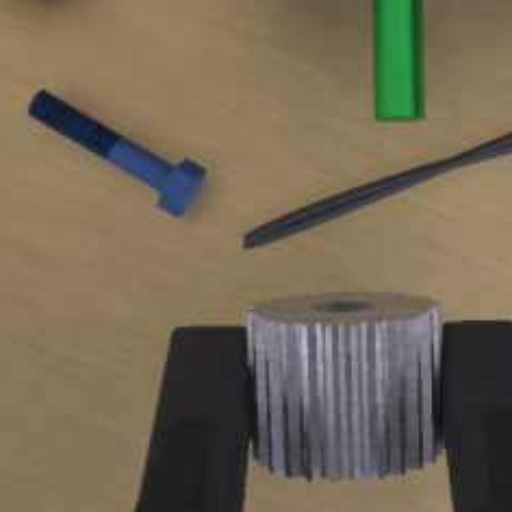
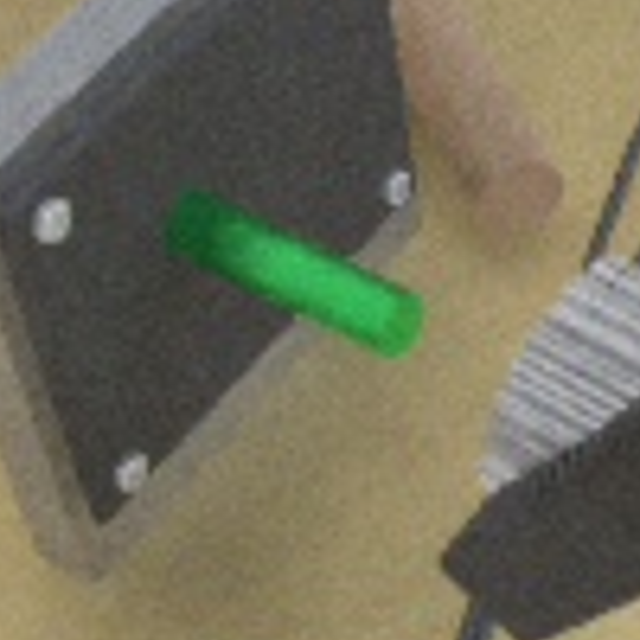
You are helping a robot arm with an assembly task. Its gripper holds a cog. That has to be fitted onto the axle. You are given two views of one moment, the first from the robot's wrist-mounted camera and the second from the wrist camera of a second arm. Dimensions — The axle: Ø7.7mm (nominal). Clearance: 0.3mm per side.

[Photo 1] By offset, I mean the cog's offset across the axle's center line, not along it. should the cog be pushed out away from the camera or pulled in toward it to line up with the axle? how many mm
pushed out away from the camera, 18.3 mm
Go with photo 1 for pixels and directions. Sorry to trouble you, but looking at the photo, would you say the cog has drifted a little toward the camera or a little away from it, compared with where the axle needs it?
toward
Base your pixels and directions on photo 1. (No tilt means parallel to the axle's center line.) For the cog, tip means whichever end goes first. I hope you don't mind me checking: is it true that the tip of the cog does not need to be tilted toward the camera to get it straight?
Yes
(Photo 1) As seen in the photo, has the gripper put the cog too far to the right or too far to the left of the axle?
It has put it too far to the left.
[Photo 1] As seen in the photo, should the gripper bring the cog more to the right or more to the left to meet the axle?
It should bring it more to the right.
